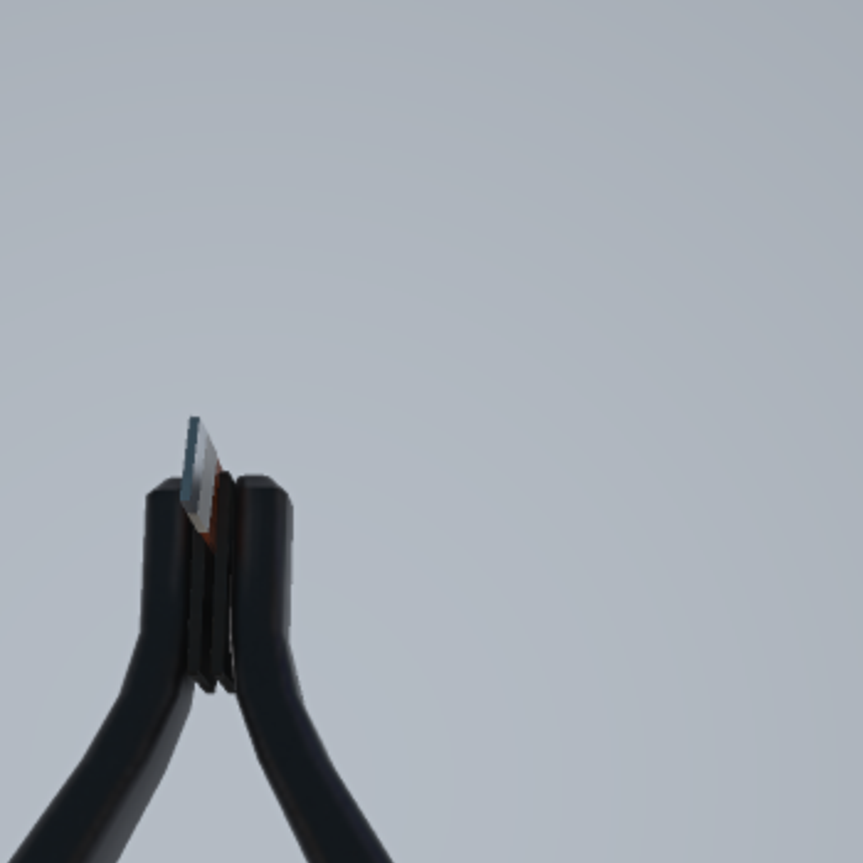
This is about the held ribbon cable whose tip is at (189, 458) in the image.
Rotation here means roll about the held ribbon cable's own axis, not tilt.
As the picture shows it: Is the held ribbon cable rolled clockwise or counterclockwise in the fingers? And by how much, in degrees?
4° clockwise
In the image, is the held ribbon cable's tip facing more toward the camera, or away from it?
toward
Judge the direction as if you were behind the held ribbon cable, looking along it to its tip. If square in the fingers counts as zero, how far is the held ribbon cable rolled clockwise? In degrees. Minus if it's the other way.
-4
